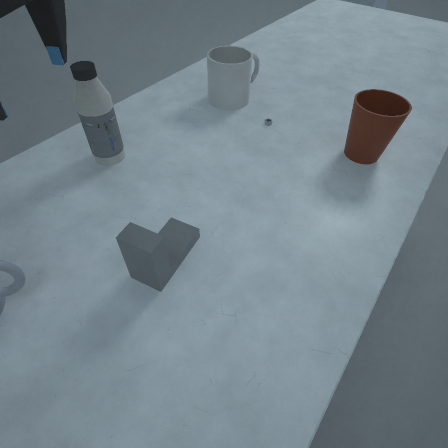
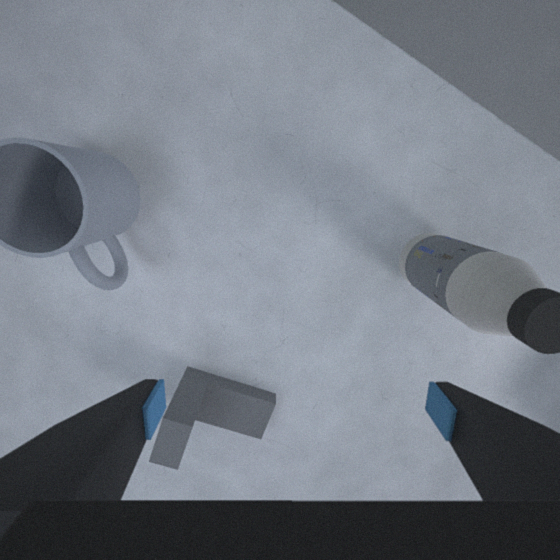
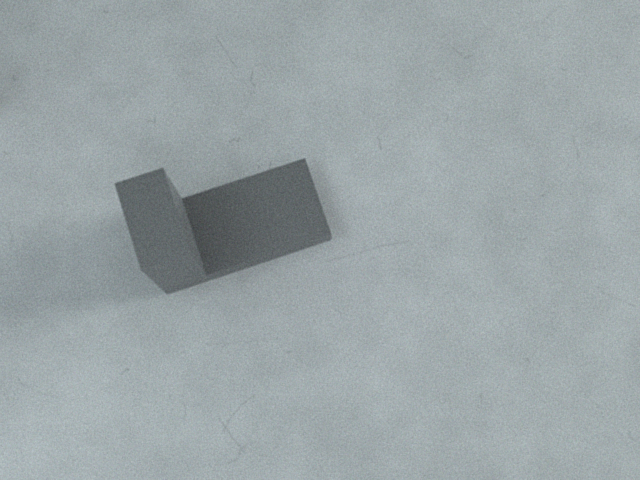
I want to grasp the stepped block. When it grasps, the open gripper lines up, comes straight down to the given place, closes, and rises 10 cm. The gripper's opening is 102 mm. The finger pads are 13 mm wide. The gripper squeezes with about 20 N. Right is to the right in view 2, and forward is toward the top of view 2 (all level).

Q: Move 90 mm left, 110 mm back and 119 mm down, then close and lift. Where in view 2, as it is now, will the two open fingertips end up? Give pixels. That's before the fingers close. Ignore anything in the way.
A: [111, 425] and [238, 426]

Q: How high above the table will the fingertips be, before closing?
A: 56 mm

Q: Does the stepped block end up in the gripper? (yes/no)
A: yes
